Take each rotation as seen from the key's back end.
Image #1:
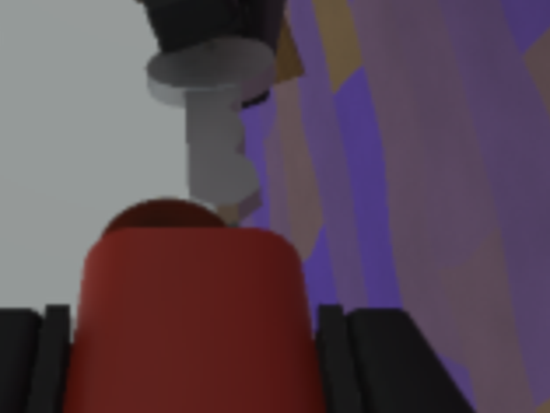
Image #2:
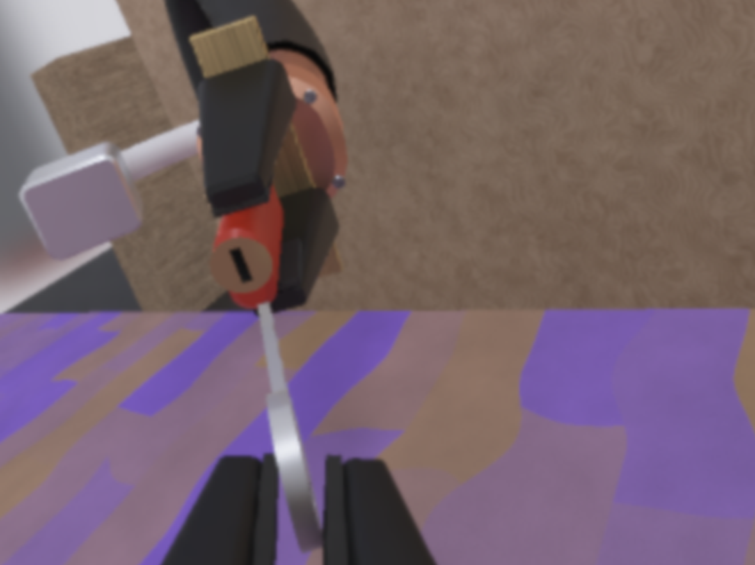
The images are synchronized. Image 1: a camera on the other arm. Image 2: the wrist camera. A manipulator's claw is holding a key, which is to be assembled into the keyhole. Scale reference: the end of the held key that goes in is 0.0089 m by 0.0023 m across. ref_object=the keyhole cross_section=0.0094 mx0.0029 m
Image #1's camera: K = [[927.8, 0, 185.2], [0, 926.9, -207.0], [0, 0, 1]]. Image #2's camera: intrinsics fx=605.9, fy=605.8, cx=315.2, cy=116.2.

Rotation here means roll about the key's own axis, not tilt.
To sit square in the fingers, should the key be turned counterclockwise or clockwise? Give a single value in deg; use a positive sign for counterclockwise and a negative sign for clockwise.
-14
